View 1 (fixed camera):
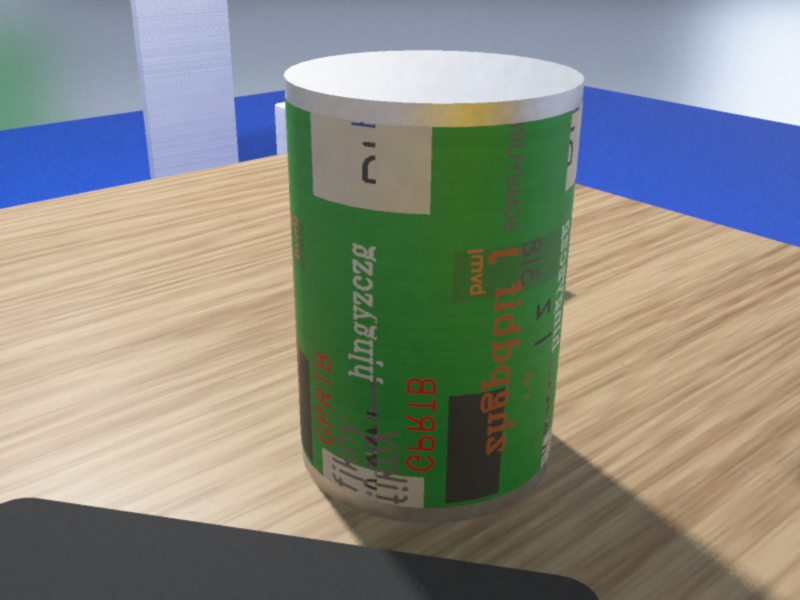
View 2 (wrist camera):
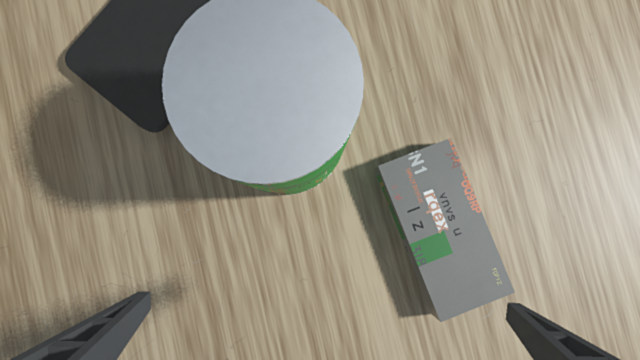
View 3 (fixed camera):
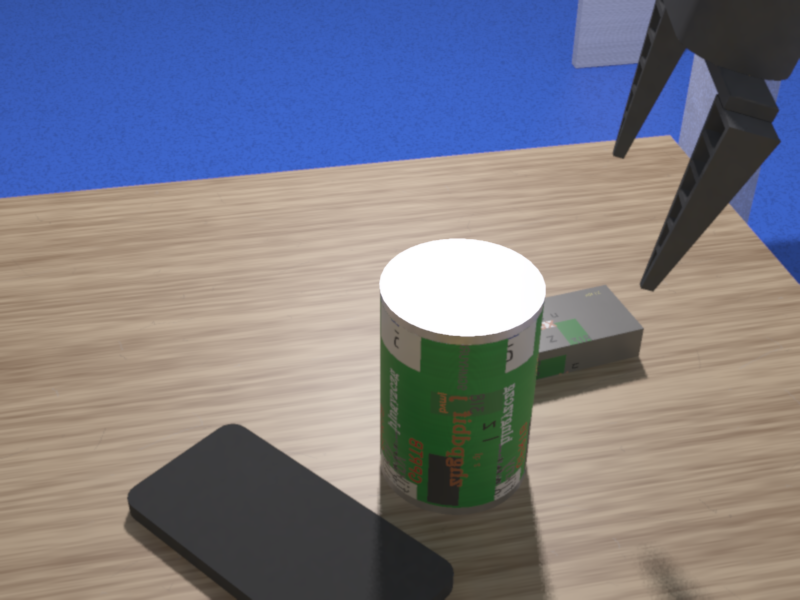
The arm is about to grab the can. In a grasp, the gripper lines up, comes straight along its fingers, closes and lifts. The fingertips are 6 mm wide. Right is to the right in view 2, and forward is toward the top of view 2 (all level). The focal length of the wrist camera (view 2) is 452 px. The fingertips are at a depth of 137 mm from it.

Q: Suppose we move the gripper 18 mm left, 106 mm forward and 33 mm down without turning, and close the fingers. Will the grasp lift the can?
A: No.

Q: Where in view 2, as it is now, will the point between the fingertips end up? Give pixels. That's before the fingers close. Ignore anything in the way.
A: [280, 14]

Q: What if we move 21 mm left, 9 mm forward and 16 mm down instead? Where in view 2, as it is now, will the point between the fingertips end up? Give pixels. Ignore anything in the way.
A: [264, 268]
